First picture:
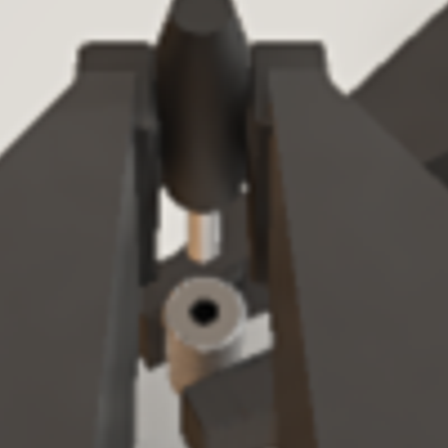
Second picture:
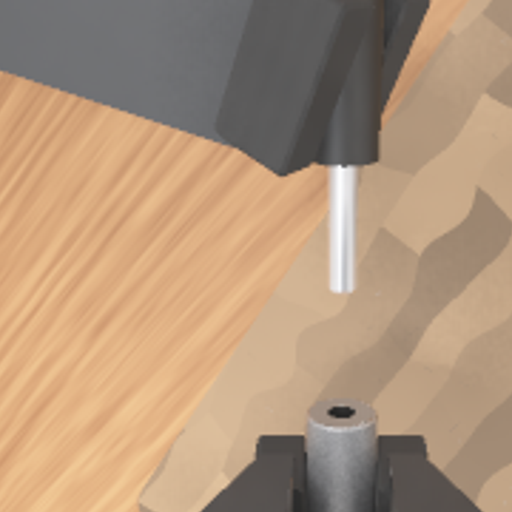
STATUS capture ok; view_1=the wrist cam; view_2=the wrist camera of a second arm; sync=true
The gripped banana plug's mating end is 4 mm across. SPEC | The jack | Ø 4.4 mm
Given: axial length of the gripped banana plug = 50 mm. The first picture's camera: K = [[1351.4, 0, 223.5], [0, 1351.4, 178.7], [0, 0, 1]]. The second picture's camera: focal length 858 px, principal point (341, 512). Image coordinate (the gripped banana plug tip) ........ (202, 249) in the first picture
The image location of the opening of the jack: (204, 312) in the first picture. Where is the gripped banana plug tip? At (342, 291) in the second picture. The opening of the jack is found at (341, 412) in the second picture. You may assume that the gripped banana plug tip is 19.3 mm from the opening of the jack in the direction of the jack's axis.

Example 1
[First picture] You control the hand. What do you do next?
It's lined up and straight, so push it straight in.
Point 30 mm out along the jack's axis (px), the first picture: (203, 208)
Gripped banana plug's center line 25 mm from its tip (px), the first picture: (202, 146)
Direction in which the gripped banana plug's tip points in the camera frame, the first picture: [-0.01, 0.50, 0.86]
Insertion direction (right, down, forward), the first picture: [-0.01, 0.50, 0.87]
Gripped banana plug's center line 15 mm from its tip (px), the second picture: (343, 182)
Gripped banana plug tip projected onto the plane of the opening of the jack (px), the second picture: (342, 412)
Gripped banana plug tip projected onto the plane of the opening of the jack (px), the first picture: (203, 312)
